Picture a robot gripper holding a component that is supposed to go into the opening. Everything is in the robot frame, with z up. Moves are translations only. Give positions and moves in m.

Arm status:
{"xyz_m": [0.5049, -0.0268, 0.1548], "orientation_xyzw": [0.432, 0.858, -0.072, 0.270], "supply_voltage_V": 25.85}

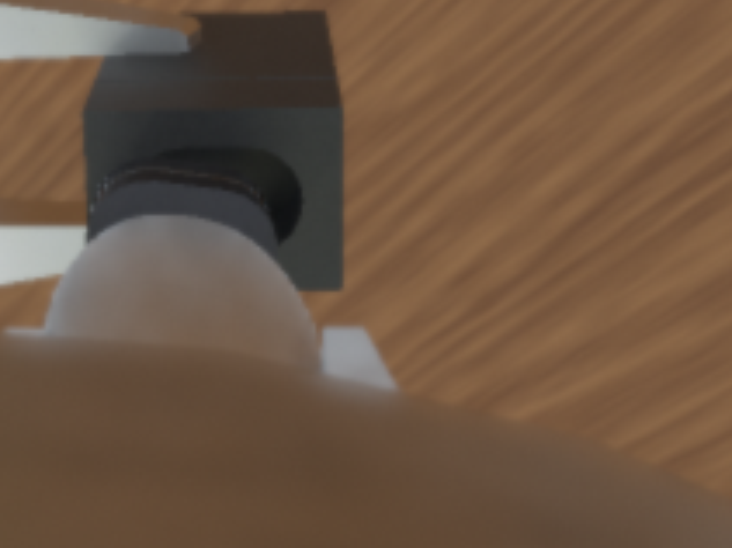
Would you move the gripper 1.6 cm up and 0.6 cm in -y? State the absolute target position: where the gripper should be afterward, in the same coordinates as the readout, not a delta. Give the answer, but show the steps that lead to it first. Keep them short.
Now at [0.5049, -0.0268, 0.1548]
Move by [0.0000, -0.0060, 0.0160]
x: 0.5049 + 0.0000 = 0.5049
y: -0.0268 - 0.0060 = -0.0328
z: 0.1548 + 0.0160 = 0.1708
Answer: [0.5049, -0.0328, 0.1708]
